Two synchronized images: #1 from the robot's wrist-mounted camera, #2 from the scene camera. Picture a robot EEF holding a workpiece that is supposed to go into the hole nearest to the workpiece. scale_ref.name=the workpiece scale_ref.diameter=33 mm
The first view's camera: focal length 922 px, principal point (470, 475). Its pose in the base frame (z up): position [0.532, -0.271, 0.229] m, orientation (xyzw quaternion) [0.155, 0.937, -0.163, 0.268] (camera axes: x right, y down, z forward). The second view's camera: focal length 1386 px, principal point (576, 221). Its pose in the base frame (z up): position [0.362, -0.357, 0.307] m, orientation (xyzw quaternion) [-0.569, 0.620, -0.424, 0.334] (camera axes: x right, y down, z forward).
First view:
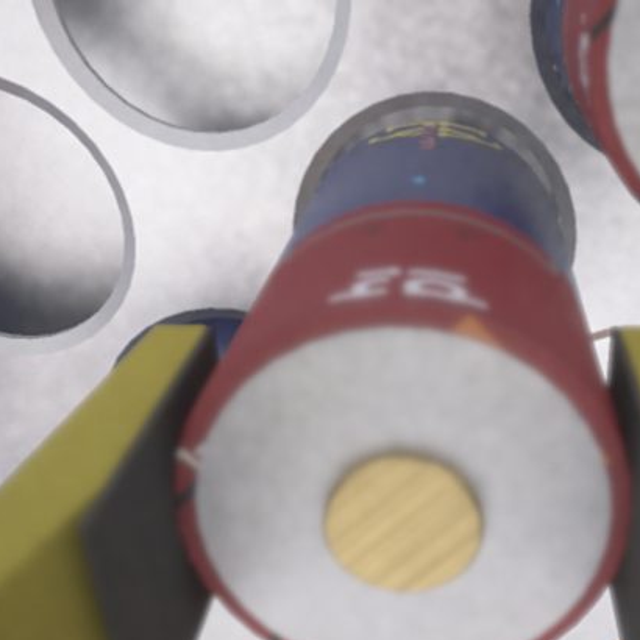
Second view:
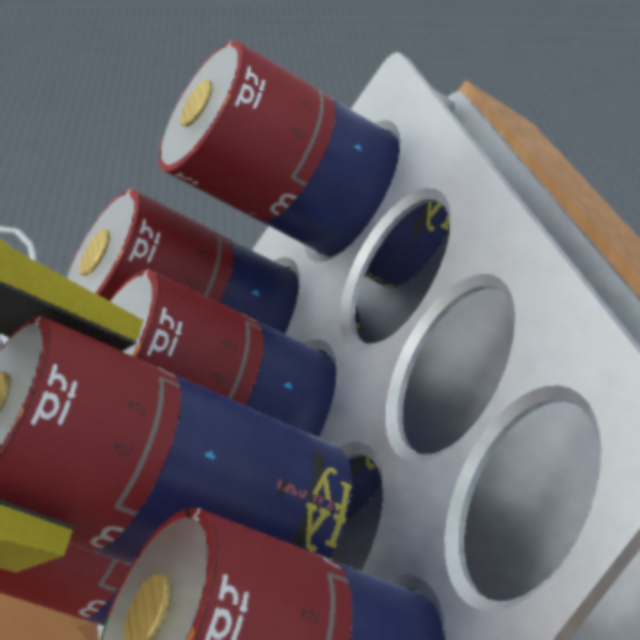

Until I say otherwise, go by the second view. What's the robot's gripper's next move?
It's lined up and straight, so push it straight in.
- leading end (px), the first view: (433, 255)
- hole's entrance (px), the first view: (434, 242)
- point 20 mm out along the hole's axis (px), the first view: (429, 295)
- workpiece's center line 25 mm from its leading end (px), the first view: (425, 329)
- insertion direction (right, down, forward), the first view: [0.00, -0.52, 0.86]
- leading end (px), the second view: (300, 527)
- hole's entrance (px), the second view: (322, 535)
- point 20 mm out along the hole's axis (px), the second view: (232, 500)
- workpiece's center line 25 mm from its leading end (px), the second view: (184, 481)
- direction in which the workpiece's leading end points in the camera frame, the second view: [0.73, 0.44, 0.53]
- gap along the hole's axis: 5.1 mm
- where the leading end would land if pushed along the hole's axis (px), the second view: (322, 535)
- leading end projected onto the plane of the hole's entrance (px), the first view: (434, 243)
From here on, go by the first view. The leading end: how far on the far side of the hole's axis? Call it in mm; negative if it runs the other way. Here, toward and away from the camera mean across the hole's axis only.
0.1
